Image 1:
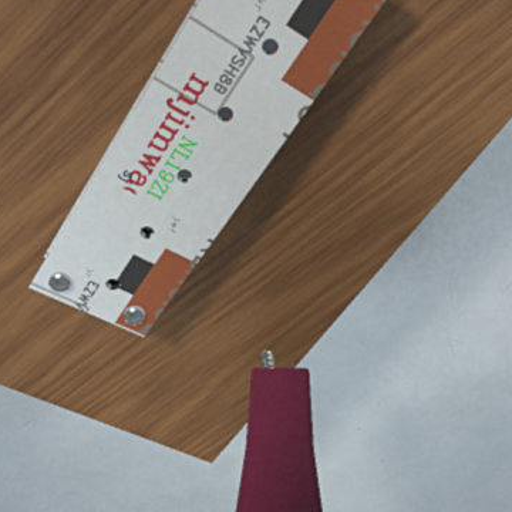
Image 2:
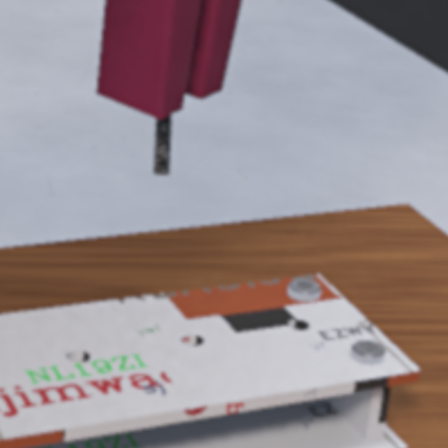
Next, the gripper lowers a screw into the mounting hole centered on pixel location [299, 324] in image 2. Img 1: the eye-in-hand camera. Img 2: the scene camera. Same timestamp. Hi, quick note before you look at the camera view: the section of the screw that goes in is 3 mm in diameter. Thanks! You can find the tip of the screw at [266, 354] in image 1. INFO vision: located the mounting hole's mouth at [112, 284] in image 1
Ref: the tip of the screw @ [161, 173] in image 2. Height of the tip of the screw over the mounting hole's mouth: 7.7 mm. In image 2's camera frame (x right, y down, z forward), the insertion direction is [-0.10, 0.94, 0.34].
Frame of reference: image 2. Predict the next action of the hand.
Tilt the screw's tail end 2.9 degrees right and 5.9 degrees toward the camera, pivoting on its tip. Shift the screw 24 mm right and 33 mm toward the camera. Then slide it straight in.
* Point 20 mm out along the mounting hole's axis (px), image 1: [96, 342]
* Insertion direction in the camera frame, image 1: [-0.08, -0.45, 0.89]
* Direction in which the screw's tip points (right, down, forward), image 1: [-0.17, -0.51, 0.85]
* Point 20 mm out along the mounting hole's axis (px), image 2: [315, 201]
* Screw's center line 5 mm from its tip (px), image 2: [162, 144]
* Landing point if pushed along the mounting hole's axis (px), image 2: [157, 215]
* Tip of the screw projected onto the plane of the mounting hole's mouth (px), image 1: [265, 332]
